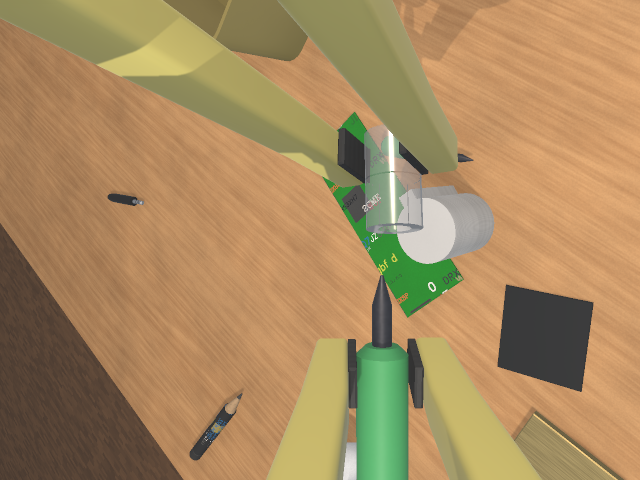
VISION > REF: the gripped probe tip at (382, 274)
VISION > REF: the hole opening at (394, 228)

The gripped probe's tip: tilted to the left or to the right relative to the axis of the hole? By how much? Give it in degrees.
right, 1.4°
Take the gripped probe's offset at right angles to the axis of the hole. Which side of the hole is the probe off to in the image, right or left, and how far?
Left, 3.1 mm
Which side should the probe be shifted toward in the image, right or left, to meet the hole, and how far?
Right, 3.1 mm
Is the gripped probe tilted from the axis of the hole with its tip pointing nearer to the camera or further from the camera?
nearer
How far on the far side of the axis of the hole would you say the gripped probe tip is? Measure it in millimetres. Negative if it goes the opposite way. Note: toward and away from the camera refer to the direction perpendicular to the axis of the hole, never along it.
-9.5
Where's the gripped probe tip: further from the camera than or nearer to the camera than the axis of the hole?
nearer
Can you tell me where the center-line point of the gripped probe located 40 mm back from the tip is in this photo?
(382, 453)
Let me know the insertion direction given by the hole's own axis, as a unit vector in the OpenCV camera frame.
[-0.01, -0.99, 0.17]
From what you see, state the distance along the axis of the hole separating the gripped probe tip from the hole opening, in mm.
12.0 mm
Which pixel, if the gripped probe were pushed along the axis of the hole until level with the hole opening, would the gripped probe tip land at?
(380, 221)
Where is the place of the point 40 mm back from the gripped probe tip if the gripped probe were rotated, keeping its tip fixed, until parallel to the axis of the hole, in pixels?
(386, 467)
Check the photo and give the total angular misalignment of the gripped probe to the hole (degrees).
12.5°
